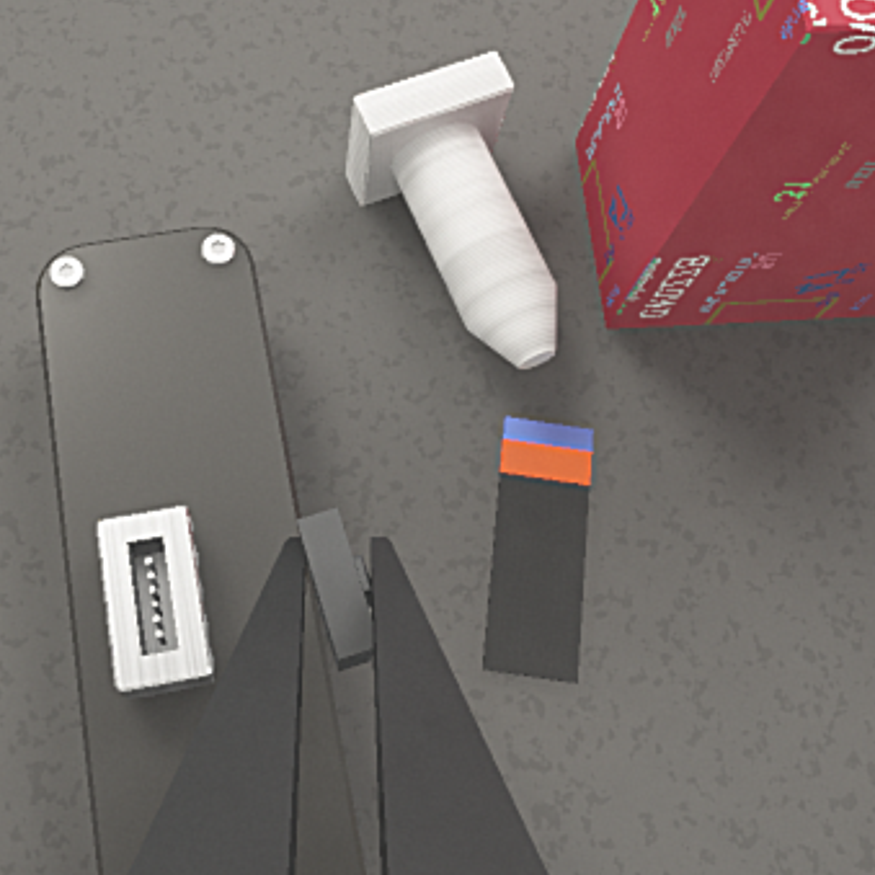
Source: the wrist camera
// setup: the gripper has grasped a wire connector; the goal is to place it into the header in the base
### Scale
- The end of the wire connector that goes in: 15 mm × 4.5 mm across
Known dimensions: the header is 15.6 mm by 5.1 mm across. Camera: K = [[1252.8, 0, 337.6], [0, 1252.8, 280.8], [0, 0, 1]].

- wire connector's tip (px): (337, 611)
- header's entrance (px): (152, 594)
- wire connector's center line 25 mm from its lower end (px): (337, 584)
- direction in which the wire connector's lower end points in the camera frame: [0.00, 0.37, 0.93]
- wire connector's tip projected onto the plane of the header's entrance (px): (337, 613)
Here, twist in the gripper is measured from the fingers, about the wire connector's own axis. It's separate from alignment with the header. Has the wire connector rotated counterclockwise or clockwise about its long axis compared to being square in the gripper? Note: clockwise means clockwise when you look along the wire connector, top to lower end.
counterclockwise
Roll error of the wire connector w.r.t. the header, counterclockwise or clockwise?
counterclockwise
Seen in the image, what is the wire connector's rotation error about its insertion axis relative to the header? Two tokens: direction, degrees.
anticlockwise 6
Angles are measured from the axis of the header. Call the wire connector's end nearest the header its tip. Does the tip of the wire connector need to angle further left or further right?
Further left
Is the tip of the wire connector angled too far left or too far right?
Too far right
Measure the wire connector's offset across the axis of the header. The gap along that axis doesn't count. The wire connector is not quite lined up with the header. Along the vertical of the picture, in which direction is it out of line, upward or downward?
Downward
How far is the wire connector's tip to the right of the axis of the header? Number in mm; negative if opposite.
25.2
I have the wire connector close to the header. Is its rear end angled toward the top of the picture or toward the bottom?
Bottom
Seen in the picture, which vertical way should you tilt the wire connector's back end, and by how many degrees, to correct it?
Up, 2°
